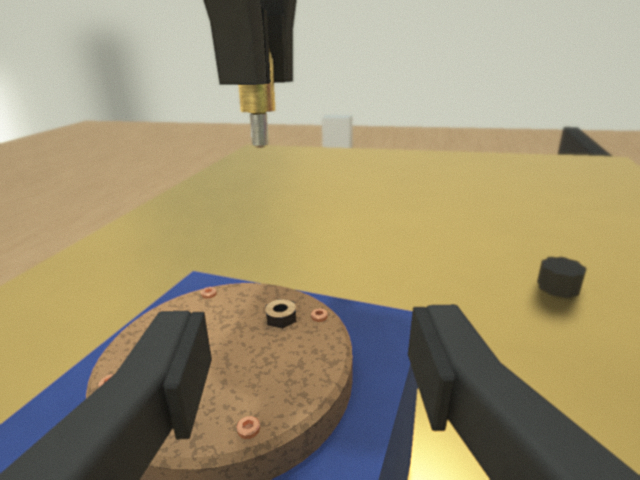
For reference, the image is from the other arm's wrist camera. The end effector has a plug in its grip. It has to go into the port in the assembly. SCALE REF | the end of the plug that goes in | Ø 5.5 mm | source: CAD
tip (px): (260, 146)
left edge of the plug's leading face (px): (254, 147)
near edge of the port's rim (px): (280, 312)
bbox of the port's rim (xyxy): [272, 303, 288, 312]
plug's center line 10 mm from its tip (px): (258, 114)
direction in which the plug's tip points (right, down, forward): [0.02, 0.93, 0.37]
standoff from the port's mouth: 62.4 mm
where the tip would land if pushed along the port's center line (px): (276, 307)
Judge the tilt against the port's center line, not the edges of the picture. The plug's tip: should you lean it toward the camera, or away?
away
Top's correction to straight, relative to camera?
5° toward the camera.
